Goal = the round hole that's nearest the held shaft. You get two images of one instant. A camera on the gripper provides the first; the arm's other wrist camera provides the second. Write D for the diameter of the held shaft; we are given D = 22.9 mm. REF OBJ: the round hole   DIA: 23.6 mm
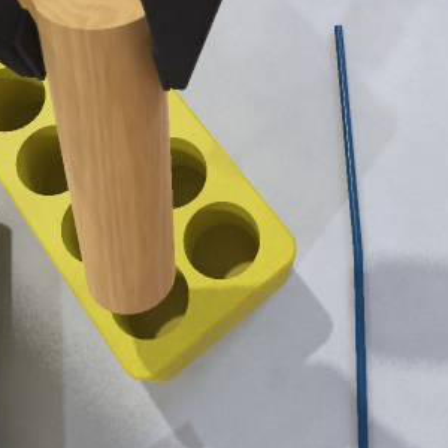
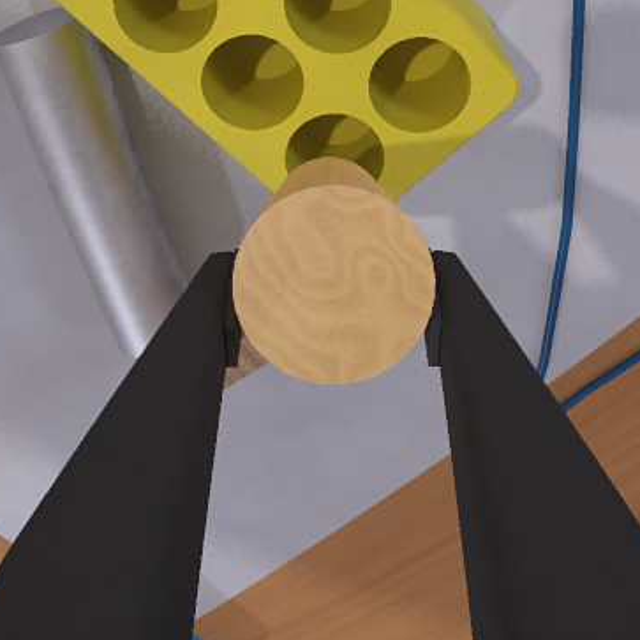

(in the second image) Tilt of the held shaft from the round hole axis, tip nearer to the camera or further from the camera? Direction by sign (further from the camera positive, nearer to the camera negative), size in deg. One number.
24
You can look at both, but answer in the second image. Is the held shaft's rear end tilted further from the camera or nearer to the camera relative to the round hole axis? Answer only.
nearer
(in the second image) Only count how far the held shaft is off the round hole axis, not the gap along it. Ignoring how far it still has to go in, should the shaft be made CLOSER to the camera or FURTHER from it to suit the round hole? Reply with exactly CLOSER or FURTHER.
FURTHER
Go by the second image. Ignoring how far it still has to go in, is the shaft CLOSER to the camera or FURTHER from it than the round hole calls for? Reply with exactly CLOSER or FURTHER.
CLOSER
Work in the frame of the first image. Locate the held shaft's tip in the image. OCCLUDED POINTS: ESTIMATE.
[131, 273]
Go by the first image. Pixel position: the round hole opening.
[149, 297]
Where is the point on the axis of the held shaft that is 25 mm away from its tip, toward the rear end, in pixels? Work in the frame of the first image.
[124, 215]
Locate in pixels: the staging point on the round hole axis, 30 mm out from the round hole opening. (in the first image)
[134, 283]
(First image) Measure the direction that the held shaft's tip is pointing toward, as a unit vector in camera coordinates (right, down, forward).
[-0.05, 0.76, 0.65]
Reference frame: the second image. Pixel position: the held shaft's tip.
[329, 212]
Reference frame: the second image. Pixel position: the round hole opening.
[334, 159]
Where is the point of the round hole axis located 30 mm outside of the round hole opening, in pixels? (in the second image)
[335, 222]
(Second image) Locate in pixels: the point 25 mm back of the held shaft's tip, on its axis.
[330, 224]
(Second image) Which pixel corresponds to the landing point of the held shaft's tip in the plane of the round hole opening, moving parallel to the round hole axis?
[329, 150]
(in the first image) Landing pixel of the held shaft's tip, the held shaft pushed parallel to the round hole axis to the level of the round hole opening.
[146, 288]
